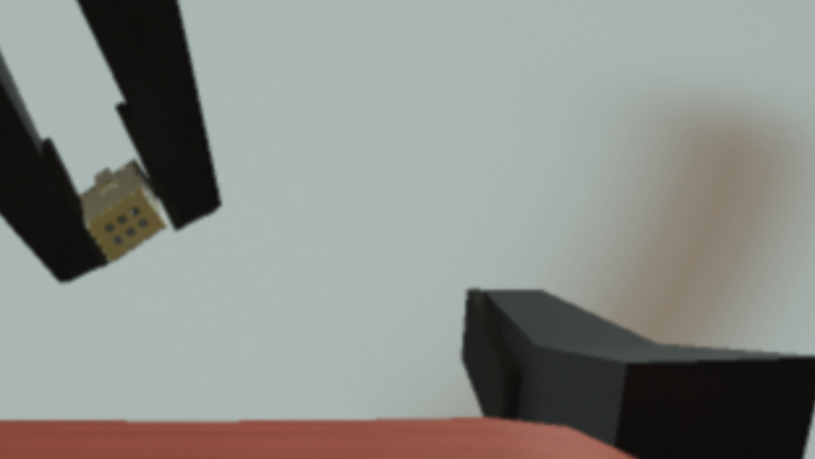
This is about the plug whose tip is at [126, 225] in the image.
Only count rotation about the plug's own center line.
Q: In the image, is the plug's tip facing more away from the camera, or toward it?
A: toward

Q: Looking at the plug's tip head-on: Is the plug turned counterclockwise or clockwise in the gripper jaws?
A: counterclockwise

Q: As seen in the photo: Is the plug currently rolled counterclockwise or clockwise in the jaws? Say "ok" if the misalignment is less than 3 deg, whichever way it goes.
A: counterclockwise

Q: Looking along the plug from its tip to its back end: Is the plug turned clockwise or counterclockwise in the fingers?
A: counterclockwise

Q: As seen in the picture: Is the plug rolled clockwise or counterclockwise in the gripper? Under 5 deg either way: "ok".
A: counterclockwise
